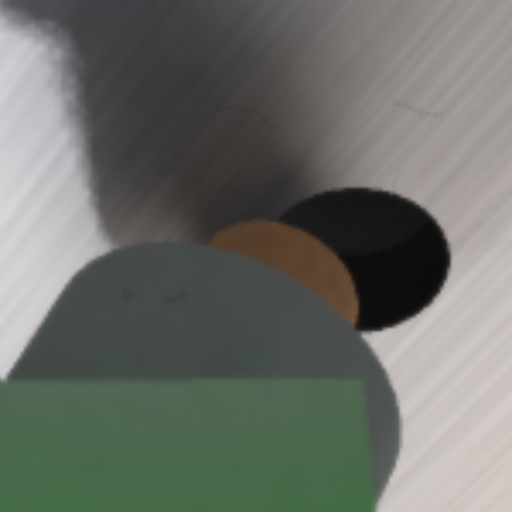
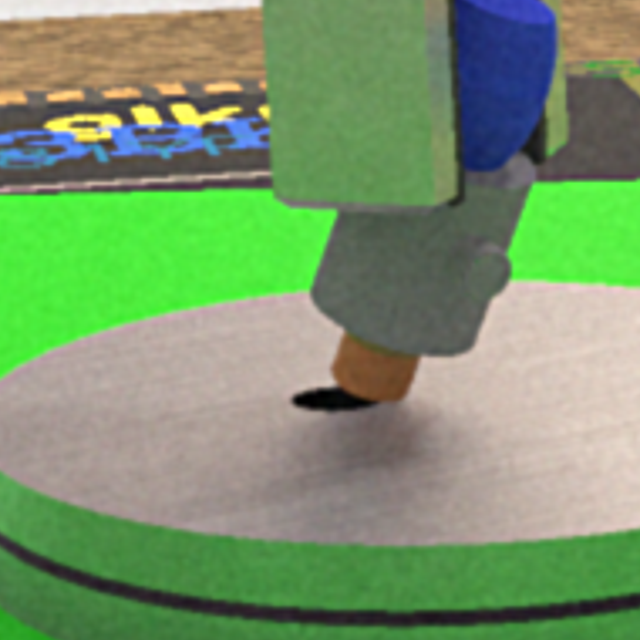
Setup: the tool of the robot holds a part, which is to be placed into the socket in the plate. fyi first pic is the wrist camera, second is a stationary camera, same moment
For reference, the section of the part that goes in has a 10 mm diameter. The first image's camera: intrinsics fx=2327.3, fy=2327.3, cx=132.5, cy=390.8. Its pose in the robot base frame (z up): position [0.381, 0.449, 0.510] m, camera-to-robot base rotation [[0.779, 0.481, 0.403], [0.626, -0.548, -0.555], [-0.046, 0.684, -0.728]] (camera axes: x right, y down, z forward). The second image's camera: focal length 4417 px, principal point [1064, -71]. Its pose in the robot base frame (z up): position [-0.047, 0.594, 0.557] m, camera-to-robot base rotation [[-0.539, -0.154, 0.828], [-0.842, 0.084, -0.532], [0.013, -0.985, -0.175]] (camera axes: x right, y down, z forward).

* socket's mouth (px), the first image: [354, 262]
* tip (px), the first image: [280, 284]
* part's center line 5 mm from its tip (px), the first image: [250, 338]
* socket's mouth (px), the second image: [337, 398]
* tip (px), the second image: [368, 383]
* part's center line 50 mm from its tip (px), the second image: [499, 17]
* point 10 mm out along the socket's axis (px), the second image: [336, 320]
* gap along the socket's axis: 2.4 mm
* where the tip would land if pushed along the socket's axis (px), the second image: [368, 402]
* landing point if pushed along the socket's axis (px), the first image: [280, 257]
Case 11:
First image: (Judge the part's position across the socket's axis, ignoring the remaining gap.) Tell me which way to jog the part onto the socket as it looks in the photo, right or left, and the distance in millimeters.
Right, 4.4 millimeters
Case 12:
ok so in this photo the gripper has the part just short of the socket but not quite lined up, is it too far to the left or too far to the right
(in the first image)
too far to the left
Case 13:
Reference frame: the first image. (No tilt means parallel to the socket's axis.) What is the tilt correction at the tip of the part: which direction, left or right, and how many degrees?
Left, 20°
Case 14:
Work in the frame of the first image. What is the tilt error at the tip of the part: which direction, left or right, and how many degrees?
Right, 20°
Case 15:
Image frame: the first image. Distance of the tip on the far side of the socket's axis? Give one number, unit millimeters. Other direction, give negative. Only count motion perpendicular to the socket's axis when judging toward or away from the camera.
-0.5
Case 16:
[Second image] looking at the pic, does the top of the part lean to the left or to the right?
right
